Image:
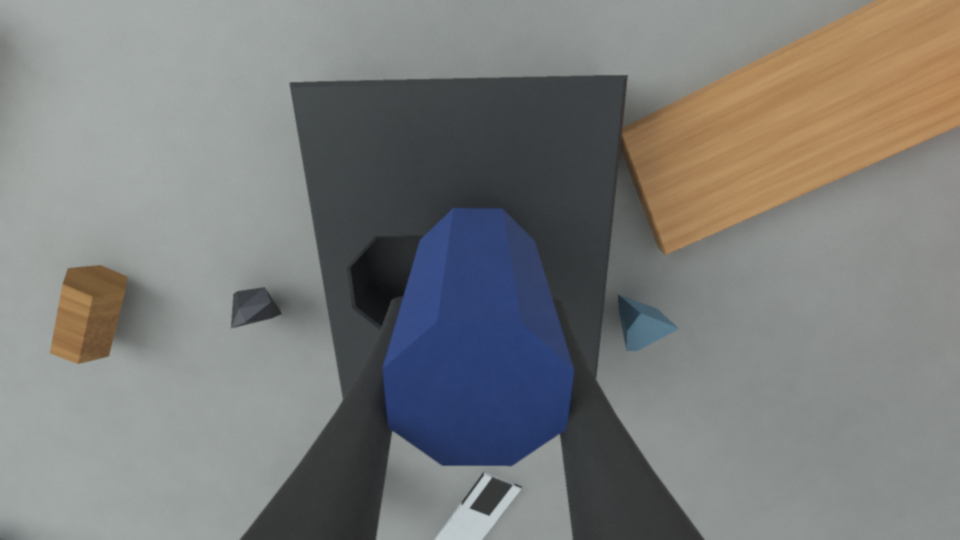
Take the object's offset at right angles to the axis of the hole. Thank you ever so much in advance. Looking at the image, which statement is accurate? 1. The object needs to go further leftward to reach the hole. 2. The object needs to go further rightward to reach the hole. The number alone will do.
1

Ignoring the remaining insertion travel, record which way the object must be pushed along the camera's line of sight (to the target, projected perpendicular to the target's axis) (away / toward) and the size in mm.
Away, 21.1 mm

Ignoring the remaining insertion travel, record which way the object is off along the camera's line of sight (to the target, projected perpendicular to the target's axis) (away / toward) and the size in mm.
Toward, 21.1 mm

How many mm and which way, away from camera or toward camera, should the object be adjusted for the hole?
21.1 mm away from the camera.

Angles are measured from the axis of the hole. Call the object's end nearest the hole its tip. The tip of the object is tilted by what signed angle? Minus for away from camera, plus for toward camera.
+2.6°

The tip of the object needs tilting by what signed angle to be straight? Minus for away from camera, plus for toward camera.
-2.6°

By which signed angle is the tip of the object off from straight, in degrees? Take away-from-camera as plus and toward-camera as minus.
-2.6°
